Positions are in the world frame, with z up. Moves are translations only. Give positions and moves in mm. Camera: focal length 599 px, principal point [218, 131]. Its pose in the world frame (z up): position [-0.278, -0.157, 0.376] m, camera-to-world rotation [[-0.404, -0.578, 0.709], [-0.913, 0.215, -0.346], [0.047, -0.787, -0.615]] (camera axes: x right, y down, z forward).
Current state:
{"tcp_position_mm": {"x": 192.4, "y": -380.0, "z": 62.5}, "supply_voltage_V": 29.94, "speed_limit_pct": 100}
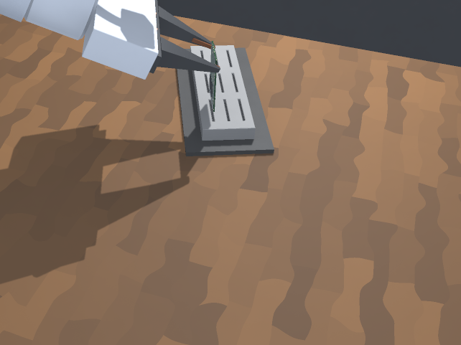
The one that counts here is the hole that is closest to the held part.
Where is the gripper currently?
{"x": 192.4, "y": -380.0, "z": 62.5}
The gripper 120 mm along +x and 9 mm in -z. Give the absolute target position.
{"x": 312.4, "y": -380.0, "z": 53.5}
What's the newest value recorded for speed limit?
100%
